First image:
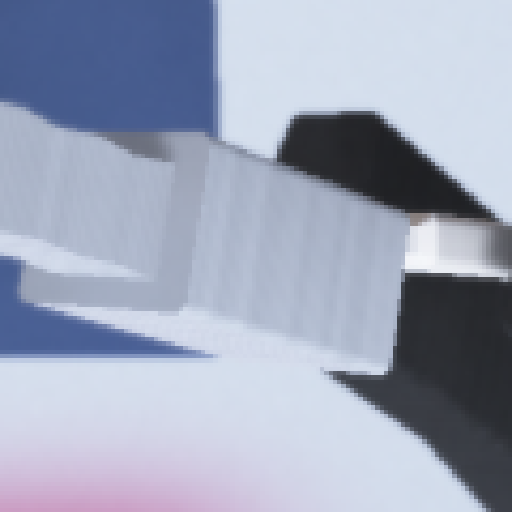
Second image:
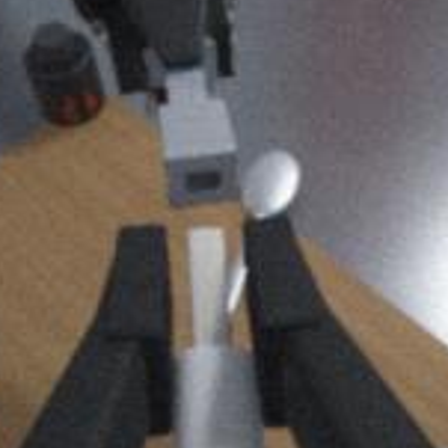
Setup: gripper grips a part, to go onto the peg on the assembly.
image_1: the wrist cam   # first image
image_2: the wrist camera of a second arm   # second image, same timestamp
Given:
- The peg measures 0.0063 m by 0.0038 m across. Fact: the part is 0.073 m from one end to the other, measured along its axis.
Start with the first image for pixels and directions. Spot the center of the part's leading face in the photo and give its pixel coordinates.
(317, 288)
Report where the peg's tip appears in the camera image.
(389, 239)
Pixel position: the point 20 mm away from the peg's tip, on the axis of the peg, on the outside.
(224, 221)
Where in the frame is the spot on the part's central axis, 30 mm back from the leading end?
(14, 187)
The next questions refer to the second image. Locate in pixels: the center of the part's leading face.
(202, 181)
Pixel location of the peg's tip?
(204, 233)
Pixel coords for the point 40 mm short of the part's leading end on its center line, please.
(186, 86)
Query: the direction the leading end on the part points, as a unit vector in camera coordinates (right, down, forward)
[0.10, 0.59, -0.80]
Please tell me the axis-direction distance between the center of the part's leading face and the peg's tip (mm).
10 mm
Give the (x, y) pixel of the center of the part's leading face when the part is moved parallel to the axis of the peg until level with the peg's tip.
(205, 217)
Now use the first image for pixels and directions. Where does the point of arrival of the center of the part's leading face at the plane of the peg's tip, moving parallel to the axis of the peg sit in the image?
(392, 293)
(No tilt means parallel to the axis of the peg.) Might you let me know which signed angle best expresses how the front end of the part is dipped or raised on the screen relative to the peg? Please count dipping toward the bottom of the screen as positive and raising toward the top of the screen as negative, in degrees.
+9°
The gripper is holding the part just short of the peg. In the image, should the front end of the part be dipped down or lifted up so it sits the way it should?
up
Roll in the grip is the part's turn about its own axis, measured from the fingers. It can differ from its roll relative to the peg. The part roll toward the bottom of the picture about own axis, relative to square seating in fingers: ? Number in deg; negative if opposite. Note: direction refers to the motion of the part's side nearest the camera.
-1
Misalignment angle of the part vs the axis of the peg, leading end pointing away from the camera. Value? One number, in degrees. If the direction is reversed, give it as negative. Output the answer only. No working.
-4
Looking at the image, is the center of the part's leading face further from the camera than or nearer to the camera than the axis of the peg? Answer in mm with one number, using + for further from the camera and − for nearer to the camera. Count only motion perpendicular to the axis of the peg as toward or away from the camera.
-1
